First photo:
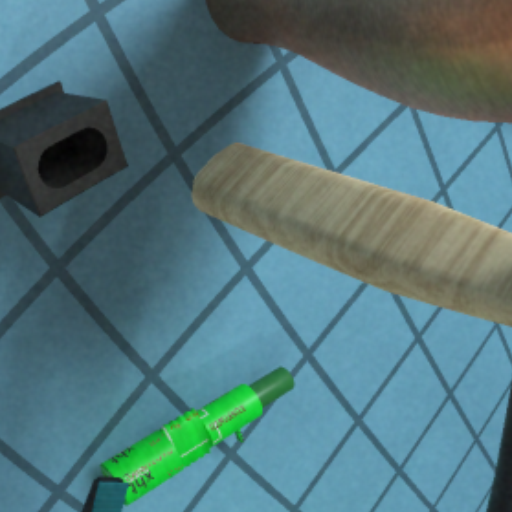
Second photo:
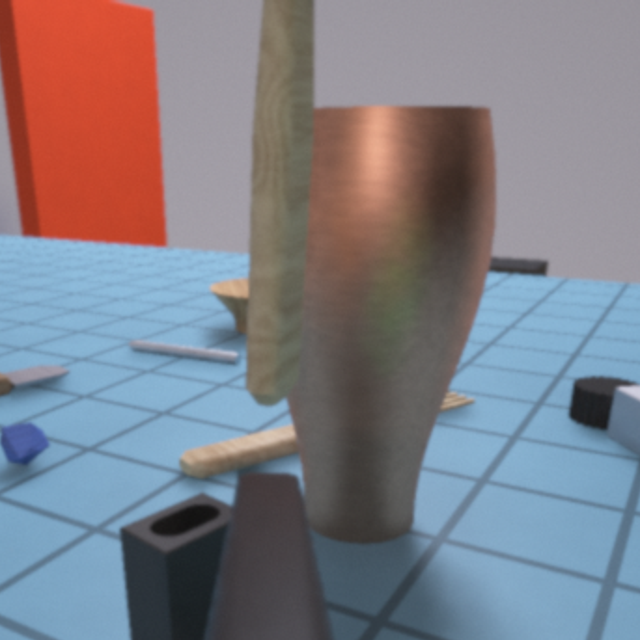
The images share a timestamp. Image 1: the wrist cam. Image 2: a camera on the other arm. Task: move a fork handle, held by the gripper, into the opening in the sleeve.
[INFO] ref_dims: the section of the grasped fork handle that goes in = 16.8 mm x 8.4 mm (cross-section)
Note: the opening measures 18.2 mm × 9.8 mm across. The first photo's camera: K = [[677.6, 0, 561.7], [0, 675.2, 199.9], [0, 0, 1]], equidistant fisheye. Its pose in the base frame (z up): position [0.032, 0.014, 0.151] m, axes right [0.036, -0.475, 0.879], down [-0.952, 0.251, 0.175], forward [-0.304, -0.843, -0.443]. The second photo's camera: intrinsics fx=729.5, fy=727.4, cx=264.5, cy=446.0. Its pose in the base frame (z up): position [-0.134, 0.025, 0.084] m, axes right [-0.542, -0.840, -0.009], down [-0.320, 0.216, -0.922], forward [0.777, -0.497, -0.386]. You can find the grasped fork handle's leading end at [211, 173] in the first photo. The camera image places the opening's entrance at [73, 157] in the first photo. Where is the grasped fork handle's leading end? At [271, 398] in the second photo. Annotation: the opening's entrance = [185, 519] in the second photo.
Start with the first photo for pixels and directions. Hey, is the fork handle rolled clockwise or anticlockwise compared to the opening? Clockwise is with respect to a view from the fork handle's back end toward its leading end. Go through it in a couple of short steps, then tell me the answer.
Across its leading end, its midline runs from [195, 190] to [226, 156]
Matched to the opening, that would run from [192, 183] to [229, 162]
So it's rolled about 19° anticlockwise
Final answer: anticlockwise

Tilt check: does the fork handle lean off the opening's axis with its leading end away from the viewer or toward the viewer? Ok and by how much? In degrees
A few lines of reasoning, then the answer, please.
If it were straight, the fork handle would be seen about 34° from end-on
It's seen about 37° from end-on
Its back end leans 37 - 34 = 3° away from the viewer, so its leading end points toward the viewer
Final answer: toward, 3°

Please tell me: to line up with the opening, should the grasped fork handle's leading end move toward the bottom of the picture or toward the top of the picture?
down

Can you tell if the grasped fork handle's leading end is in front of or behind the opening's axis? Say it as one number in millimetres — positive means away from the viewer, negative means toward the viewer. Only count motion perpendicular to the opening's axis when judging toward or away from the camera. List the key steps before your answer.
The first photo: leading end at [211, 173], opening at [73, 157]
The second photo: leading end at [271, 398], opening at [185, 519]
Let g be the gap along the axis, d the offset away from the first photo's camera, and s the offset downward in the first photo
s ≈ -5.9 mm
In the first photo it looks 29.0 mm out along the axis: 0.39 g + 0.92 d + 0.04 s = 29.0
In the second photo it looks 25.9 mm out along the axis: 0.88 g - 0.02 d - 0.47 s = 25.9
Solving: g = 26.7 mm, d = 20.4 mm
Final answer: 20.4

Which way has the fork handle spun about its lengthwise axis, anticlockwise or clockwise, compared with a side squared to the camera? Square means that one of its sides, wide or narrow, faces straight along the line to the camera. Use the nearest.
clockwise
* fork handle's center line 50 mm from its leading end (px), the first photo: [385, 237]
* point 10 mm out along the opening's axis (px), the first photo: [89, 163]
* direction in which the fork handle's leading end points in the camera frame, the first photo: [-0.88, -0.23, 0.41]
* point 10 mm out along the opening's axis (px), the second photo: [183, 480]
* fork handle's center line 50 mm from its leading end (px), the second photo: [282, 161]
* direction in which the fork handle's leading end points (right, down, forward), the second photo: [-0.04, 0.90, 0.43]
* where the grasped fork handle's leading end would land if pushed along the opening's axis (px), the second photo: [272, 503]
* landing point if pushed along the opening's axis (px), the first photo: [153, 156]

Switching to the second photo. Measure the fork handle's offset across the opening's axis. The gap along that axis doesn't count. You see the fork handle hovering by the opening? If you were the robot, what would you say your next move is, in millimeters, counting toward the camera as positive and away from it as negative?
+6.5 mm
